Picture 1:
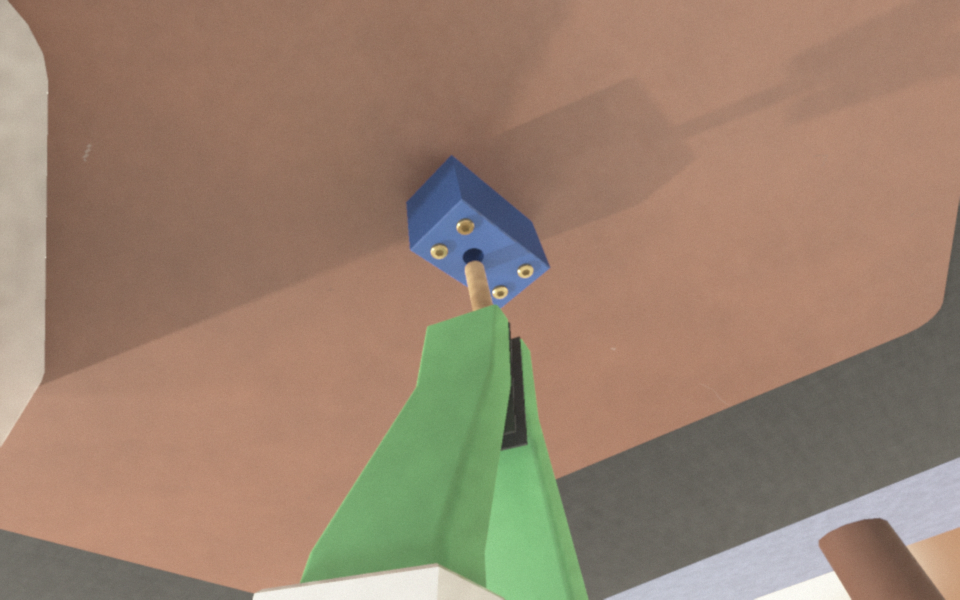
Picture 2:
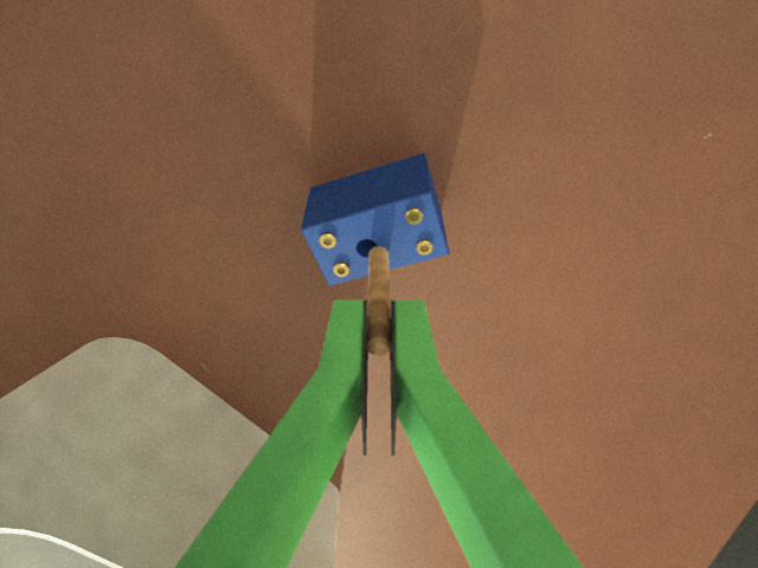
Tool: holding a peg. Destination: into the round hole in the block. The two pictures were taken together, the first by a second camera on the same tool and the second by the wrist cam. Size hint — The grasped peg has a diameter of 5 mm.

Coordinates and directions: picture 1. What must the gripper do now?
Move the peg 3 mm to the near side. Then guide it straight in.
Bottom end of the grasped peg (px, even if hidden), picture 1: (474, 267)
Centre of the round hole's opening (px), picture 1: (473, 256)
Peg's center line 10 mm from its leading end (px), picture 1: (479, 292)
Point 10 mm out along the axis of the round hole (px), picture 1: (479, 282)
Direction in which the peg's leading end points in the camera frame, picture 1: [-0.15, -0.68, 0.72]
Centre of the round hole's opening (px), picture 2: (366, 248)
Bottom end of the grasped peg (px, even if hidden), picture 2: (378, 253)
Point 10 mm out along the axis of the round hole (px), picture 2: (365, 271)
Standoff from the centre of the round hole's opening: 0 mm
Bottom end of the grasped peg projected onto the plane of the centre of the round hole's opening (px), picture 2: (378, 252)
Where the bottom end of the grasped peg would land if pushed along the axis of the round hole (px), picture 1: (473, 266)
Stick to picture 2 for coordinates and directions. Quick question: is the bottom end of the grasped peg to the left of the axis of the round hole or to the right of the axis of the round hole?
Right
